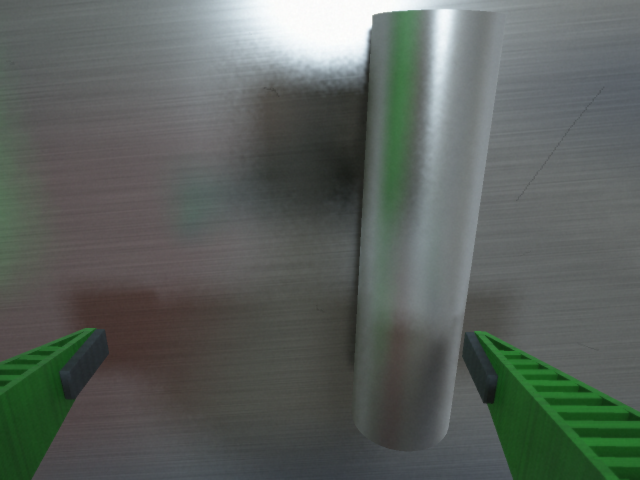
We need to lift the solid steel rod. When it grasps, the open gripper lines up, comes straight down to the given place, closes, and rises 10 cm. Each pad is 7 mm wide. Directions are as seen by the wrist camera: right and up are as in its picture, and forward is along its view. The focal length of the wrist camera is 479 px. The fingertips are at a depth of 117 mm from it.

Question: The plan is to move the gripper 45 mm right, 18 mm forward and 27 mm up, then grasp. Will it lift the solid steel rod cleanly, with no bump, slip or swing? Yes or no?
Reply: Yes

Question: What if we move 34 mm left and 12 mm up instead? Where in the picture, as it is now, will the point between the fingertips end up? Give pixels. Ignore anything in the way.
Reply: (146, 291)

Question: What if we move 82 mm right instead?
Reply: (619, 342)

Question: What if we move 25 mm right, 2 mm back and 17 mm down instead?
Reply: (389, 416)

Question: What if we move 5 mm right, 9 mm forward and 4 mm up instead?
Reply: (305, 320)

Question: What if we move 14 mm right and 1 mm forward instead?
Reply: (339, 341)
